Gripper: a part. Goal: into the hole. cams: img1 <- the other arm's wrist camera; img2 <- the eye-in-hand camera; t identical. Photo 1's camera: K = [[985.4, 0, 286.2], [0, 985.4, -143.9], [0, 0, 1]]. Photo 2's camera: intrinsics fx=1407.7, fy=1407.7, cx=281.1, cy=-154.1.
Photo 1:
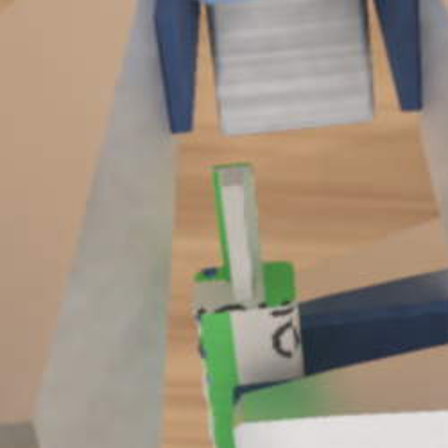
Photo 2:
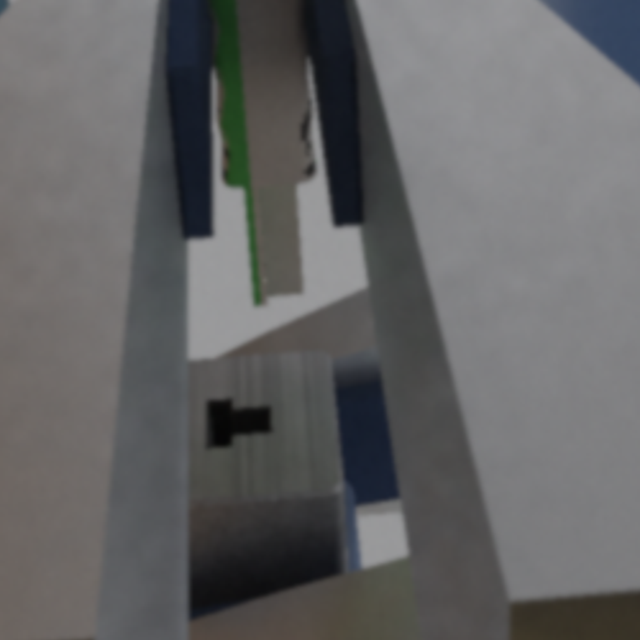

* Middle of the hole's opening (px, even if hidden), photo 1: (294, 92)
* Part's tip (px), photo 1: (231, 174)
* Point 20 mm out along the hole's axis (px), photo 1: (307, 230)
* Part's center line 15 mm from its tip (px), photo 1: (243, 279)
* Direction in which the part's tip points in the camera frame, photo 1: [-0.09, -0.96, -0.27]
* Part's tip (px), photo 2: (278, 288)
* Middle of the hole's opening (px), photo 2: (238, 421)
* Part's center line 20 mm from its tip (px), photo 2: (264, 109)
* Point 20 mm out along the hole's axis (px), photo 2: (222, 241)
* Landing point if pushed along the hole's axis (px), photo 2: (282, 353)
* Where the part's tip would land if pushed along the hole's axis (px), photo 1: (224, 117)
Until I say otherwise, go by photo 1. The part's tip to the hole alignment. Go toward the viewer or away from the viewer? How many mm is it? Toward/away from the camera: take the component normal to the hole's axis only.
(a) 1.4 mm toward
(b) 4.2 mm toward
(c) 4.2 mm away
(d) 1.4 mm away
c
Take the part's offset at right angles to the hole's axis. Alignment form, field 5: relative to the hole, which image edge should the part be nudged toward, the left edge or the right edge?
Right edge
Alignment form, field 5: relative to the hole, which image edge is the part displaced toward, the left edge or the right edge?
Left edge
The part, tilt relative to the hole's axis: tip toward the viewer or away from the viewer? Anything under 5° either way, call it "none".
none
